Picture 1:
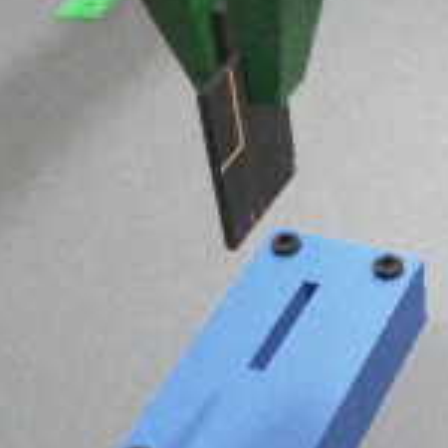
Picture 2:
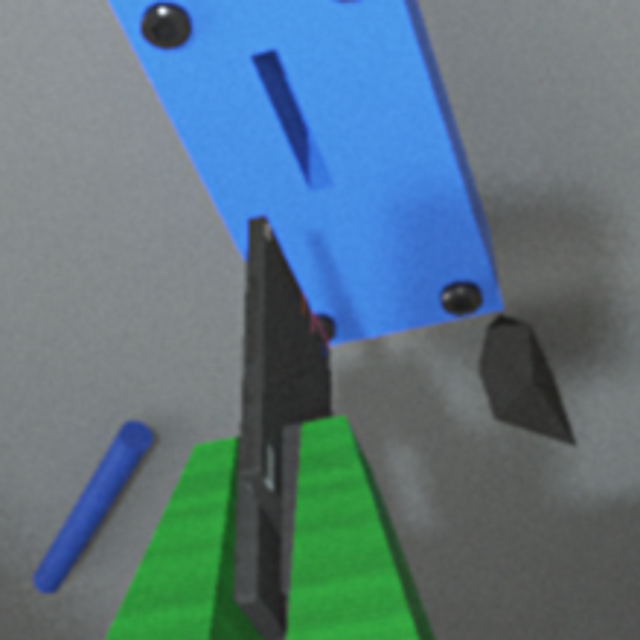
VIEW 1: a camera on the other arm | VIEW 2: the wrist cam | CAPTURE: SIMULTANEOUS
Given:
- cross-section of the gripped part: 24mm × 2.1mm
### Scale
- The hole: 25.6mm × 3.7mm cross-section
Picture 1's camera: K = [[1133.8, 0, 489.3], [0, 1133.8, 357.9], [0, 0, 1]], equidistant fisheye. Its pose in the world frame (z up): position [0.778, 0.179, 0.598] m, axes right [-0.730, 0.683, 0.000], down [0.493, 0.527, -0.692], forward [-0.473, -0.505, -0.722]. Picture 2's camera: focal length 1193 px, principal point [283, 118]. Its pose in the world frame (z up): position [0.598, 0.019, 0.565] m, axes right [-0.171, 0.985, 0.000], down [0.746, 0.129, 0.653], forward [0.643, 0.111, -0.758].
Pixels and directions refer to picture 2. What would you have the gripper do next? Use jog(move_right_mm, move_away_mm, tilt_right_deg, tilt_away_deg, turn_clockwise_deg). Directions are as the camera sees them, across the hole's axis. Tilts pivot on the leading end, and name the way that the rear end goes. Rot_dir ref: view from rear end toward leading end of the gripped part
jog(0.6, 0.1, 0, 0, 0)
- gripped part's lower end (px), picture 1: [263, 209]
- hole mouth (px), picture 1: [284, 324]
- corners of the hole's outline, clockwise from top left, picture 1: [303, 280], [320, 284], [263, 371], [246, 367]
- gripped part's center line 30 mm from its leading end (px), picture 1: [239, 66]
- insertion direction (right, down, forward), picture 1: [0.00, 0.69, 0.72]
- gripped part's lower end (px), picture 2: [291, 284]
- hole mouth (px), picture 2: [294, 123]
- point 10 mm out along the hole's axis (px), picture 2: [294, 175]
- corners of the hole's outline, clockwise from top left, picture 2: [249, 55], [276, 48], [335, 186], [310, 192]
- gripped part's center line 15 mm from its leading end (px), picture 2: [291, 391]
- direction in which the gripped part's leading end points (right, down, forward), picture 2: [0.00, -0.65, 0.76]
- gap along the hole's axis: 28.3 mm
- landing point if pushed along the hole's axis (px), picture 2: [290, 123]
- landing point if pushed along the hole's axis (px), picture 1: [282, 322]
